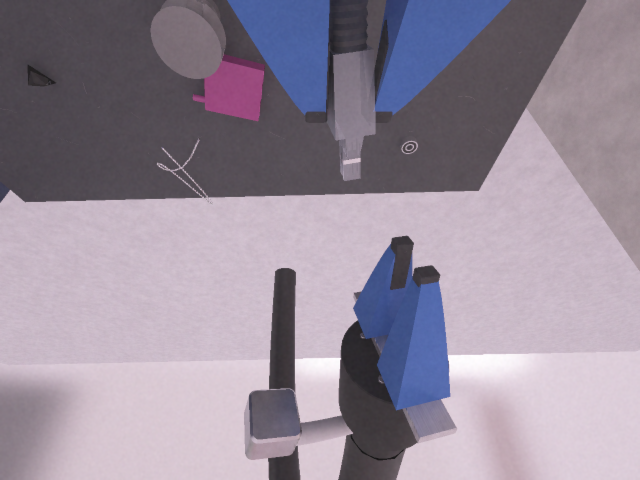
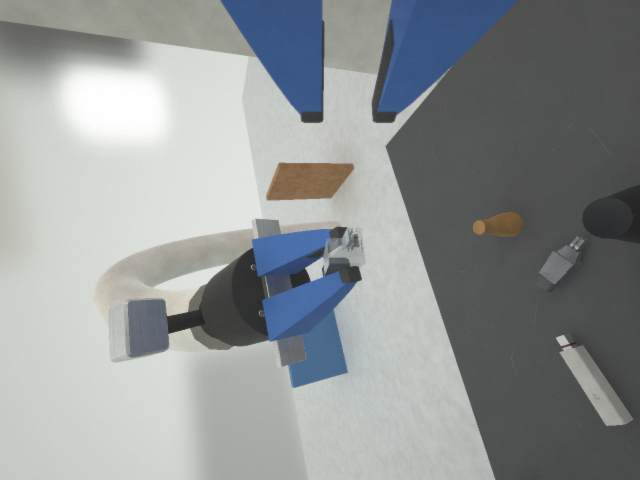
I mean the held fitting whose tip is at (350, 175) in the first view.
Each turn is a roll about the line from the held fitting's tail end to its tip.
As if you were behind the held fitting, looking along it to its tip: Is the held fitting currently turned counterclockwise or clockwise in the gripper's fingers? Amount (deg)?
10° counterclockwise
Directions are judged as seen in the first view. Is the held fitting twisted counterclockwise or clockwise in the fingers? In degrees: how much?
10° counterclockwise
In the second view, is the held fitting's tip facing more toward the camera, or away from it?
Toward
